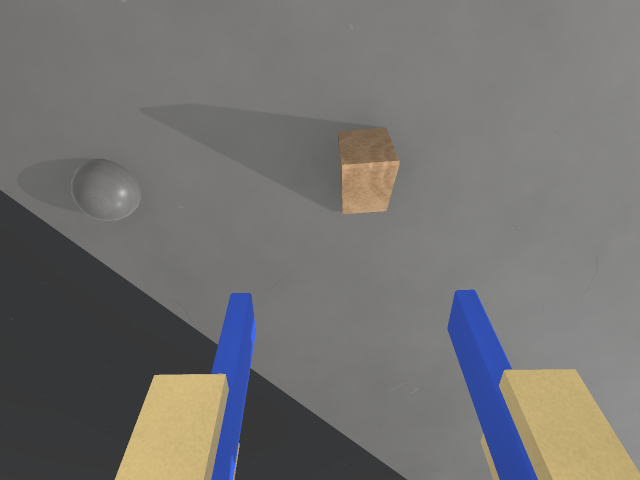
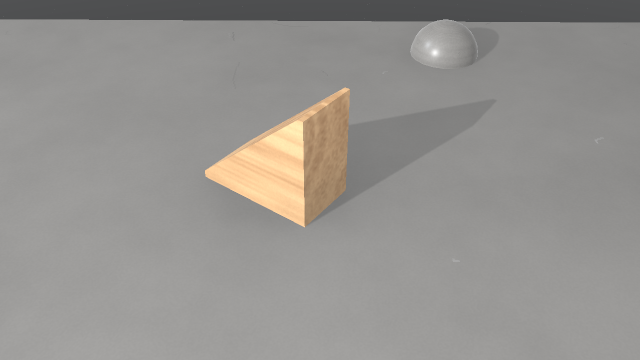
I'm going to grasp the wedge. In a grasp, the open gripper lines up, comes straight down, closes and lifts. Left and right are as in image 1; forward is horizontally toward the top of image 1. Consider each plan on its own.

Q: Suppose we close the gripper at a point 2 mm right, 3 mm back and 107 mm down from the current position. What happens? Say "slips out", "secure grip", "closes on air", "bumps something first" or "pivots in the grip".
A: secure grip

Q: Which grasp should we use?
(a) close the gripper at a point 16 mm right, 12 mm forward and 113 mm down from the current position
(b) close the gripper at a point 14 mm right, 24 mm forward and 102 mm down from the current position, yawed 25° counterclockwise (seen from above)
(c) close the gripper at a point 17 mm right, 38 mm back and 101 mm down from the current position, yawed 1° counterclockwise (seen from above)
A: (a)

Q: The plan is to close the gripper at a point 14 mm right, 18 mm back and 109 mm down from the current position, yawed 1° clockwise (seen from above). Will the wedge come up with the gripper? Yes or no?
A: Yes

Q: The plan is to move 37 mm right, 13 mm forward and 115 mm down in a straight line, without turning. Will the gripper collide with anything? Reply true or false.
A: true

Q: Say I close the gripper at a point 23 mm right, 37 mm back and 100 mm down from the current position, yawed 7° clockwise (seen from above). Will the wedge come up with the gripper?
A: No

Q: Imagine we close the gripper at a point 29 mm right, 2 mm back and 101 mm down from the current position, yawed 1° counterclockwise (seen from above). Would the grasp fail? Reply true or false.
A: false

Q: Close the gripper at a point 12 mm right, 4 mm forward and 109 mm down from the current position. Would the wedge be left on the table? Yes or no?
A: No

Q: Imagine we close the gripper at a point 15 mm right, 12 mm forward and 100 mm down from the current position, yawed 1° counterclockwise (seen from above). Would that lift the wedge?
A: Yes.
